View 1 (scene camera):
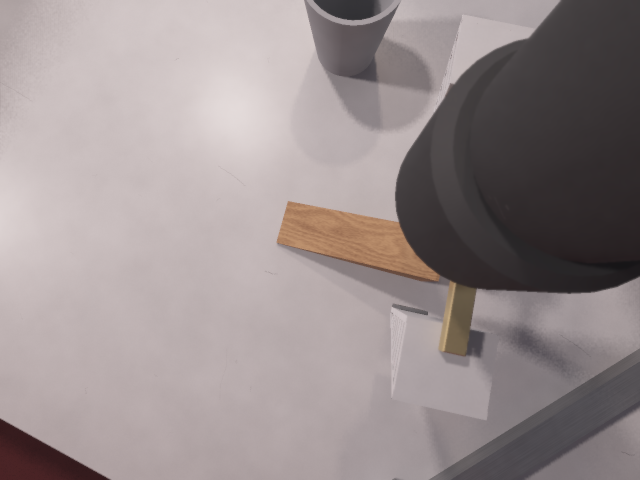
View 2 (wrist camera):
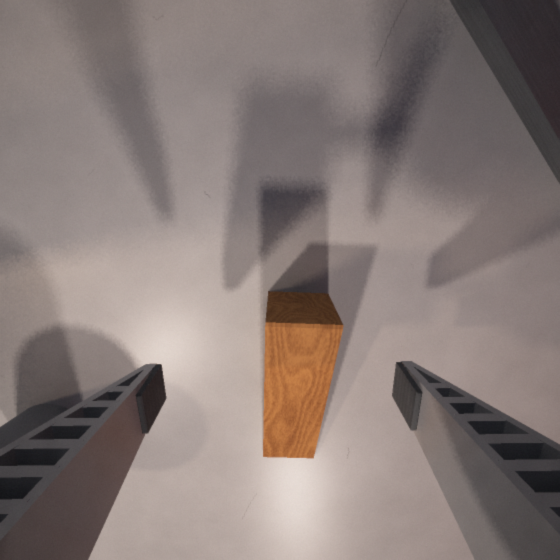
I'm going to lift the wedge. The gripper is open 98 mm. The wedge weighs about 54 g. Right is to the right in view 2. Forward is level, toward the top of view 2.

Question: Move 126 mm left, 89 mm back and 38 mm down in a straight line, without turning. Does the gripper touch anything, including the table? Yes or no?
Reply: Yes
